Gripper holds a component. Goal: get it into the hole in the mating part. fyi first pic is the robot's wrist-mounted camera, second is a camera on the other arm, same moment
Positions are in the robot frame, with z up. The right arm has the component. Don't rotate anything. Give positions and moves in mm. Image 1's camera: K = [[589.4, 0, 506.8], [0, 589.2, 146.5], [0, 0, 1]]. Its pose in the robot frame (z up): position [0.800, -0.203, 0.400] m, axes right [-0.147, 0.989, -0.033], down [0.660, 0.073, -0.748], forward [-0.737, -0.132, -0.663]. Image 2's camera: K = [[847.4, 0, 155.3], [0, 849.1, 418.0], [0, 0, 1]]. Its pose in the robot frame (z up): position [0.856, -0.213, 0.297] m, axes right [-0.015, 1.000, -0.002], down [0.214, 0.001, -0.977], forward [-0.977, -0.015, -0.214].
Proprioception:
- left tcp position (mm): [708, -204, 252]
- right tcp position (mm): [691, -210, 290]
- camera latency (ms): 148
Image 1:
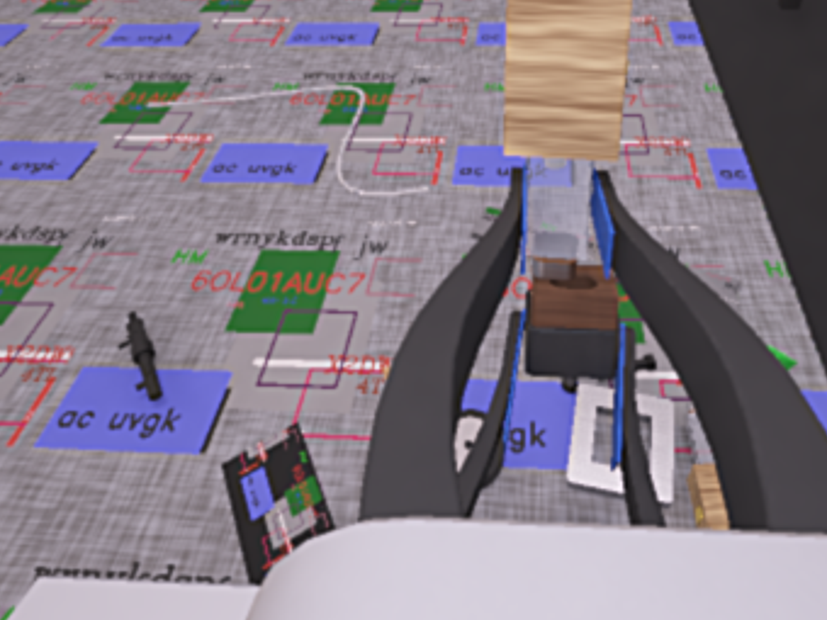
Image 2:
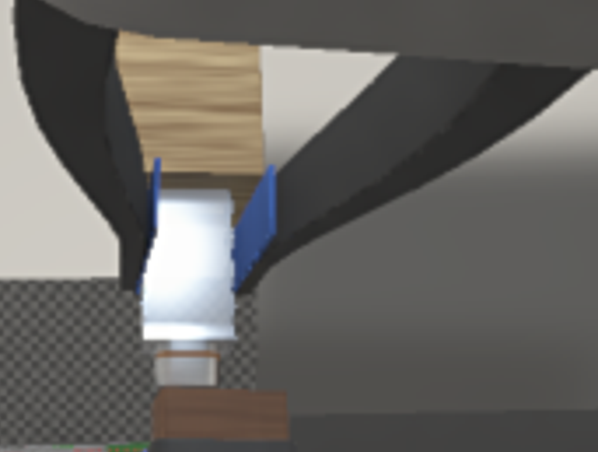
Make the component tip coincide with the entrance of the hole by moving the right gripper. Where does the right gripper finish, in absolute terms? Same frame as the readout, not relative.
[691, -205, 288]
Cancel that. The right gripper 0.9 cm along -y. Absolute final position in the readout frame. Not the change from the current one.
[691, -219, 290]
